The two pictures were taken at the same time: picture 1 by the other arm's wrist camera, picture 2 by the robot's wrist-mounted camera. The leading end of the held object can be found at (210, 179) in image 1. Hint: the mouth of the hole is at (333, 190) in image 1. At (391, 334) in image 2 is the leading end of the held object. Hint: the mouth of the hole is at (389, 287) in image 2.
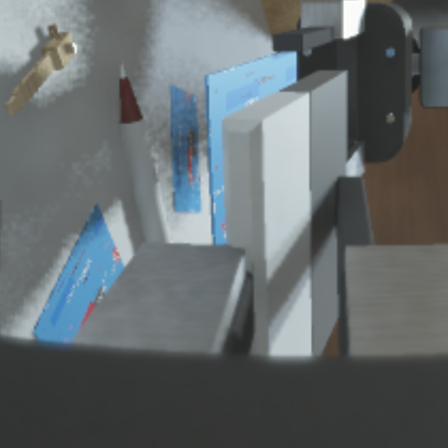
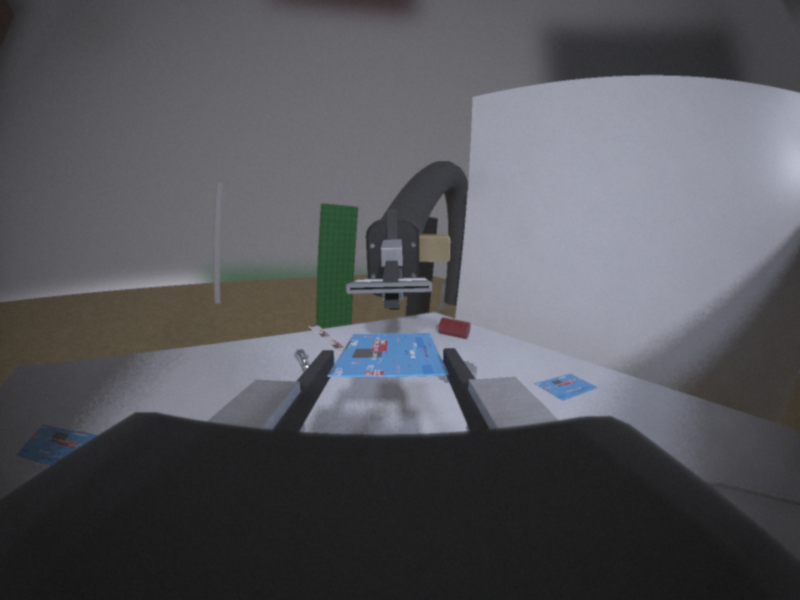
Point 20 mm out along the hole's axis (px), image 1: (348, 170)
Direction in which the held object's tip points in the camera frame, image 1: [-0.21, 0.14, -0.97]
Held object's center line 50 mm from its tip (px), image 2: (389, 353)
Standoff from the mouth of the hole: 0.2 mm
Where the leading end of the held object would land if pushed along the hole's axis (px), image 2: (391, 334)
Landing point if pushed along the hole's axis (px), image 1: (209, 179)
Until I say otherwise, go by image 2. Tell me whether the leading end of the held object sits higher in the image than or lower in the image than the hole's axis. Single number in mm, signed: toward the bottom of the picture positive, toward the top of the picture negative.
32.5
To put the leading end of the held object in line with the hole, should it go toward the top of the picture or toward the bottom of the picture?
Up
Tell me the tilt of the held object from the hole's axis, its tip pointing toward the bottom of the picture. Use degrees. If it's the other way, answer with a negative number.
0
